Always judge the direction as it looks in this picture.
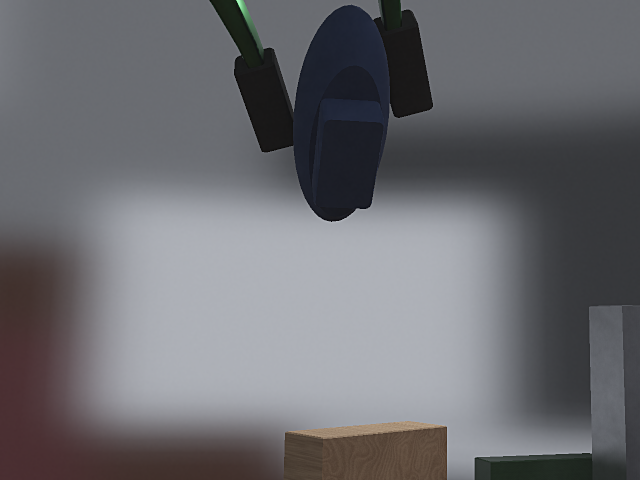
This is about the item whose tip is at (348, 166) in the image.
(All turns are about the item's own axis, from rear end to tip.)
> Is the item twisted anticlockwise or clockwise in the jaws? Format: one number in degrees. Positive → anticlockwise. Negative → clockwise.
-20
